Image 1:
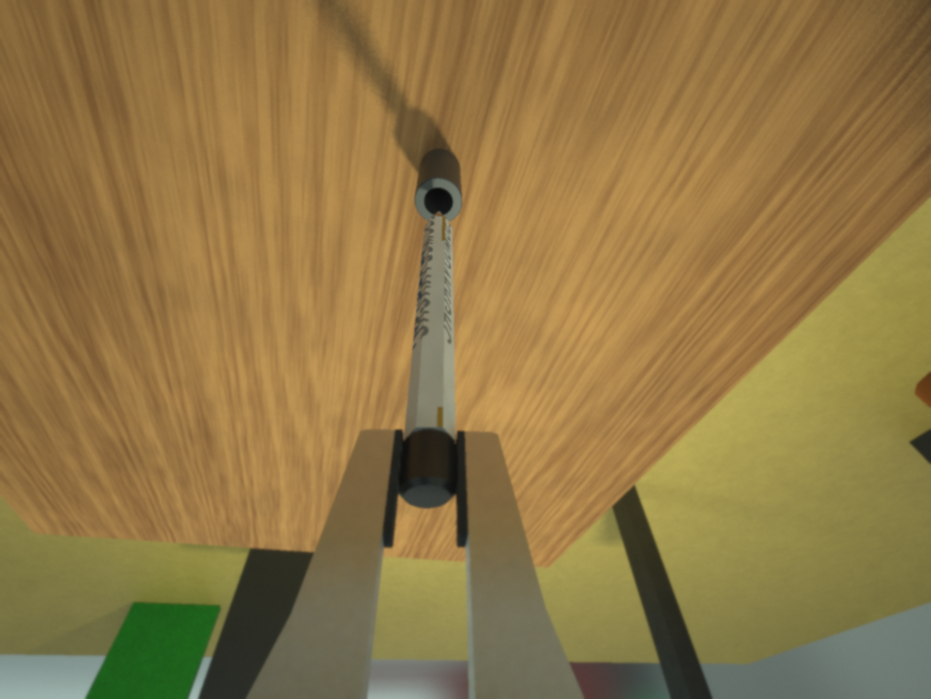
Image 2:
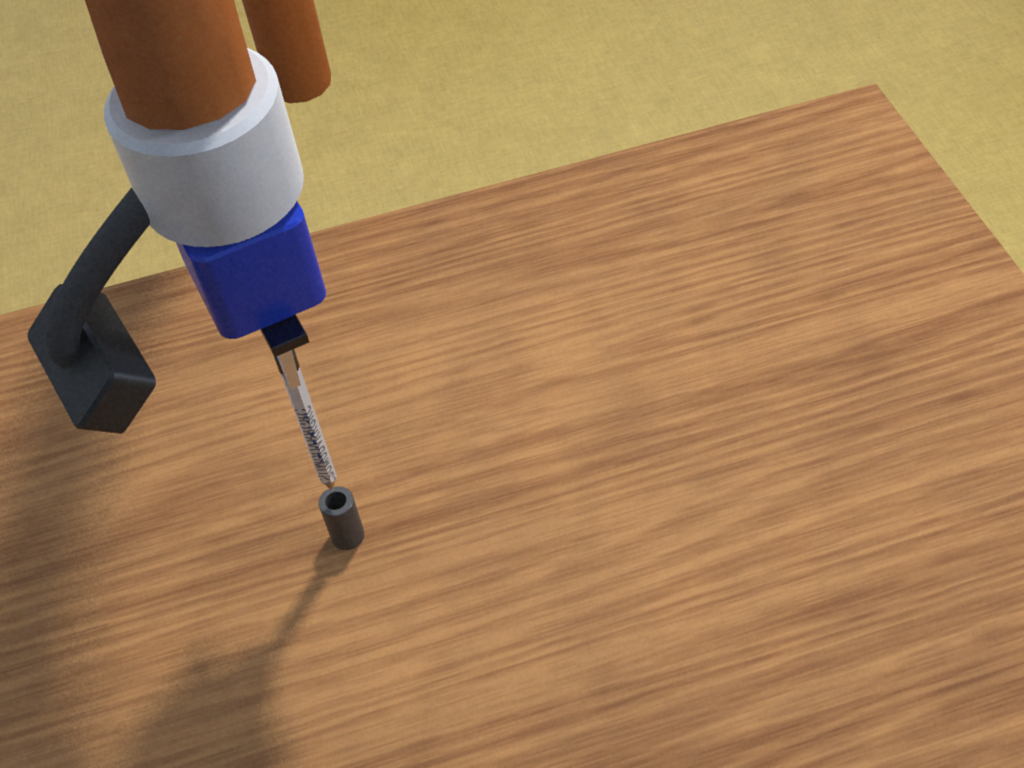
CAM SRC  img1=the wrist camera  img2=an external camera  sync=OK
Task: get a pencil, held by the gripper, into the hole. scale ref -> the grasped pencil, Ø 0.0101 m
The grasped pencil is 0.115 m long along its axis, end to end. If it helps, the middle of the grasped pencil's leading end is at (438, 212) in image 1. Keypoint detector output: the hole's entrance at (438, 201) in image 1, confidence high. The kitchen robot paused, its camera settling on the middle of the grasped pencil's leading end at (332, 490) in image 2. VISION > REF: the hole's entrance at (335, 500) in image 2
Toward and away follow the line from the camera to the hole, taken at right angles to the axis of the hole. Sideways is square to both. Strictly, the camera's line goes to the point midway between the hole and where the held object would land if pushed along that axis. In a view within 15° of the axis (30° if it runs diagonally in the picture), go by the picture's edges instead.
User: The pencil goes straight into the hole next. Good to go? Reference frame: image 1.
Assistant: Yes. It's lined up and straight, so slide it straight in.

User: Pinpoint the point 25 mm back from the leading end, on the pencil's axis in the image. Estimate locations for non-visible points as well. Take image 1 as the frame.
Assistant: (437, 244)

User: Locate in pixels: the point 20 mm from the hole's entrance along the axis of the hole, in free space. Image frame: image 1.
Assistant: (437, 224)

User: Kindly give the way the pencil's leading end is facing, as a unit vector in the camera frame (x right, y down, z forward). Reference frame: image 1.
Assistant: [-0.05, -0.66, 0.75]

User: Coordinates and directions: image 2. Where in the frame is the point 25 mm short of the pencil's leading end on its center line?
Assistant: (323, 463)

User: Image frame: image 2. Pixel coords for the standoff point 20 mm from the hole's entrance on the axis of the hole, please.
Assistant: (328, 480)

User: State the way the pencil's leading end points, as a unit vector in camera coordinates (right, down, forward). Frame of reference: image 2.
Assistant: [0.08, 0.62, 0.78]

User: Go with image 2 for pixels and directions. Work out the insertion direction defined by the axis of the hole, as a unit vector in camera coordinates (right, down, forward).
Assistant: [0.08, 0.62, 0.78]

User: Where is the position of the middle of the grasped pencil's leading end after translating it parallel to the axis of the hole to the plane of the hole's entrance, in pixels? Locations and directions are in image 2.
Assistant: (335, 500)

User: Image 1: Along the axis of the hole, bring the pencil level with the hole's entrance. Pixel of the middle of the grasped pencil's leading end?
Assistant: (439, 202)
